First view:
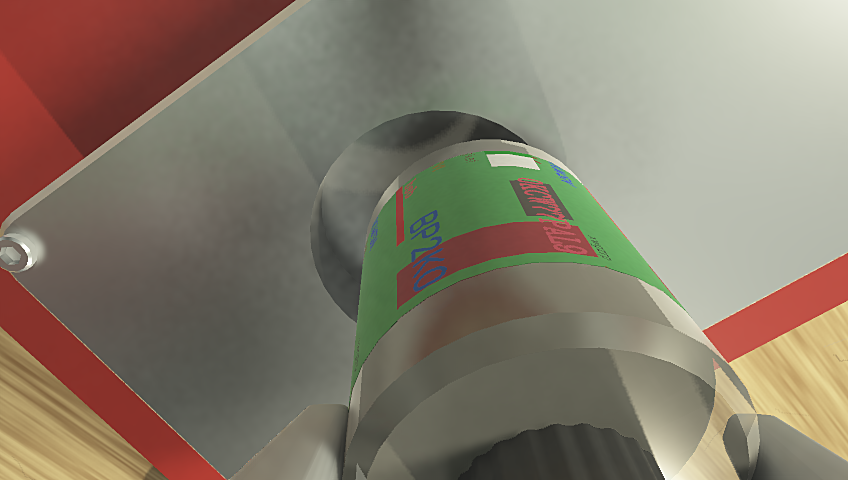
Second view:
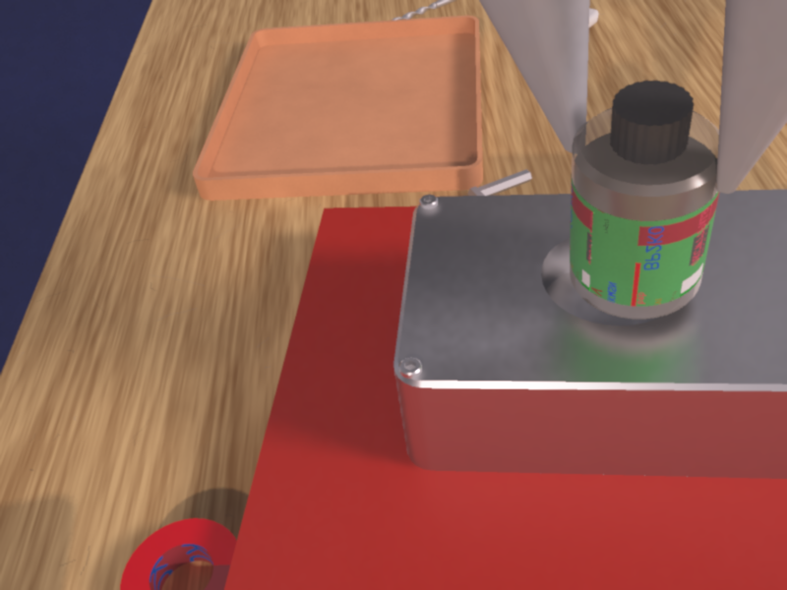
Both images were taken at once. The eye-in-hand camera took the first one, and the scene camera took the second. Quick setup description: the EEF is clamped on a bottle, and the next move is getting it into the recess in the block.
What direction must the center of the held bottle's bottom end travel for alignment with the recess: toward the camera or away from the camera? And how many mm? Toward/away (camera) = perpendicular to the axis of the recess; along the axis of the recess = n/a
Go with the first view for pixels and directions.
Toward, 2.1 mm
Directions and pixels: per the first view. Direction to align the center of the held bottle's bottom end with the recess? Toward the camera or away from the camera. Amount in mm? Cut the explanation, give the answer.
Toward, 2.1 mm
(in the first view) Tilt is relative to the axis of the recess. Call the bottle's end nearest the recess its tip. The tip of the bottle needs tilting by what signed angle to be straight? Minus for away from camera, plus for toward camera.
-5°
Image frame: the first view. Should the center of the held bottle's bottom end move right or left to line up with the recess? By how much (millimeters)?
Left, 6.8 mm
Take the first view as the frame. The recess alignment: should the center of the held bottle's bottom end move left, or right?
Left
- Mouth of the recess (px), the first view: [438, 239]
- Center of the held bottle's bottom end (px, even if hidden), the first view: [480, 248]
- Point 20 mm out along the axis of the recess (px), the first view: [447, 289]
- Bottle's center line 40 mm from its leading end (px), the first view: [529, 415]
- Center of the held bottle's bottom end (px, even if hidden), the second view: [633, 274]
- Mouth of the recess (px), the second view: [612, 274]
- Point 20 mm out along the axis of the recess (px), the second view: [618, 226]
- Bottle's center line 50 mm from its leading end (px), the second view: [648, 145]
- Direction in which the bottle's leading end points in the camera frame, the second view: [0.14, 0.66, 0.74]
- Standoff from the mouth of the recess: 3.8 mm
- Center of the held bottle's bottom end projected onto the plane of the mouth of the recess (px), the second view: [632, 283]
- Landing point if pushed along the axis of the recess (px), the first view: [477, 239]
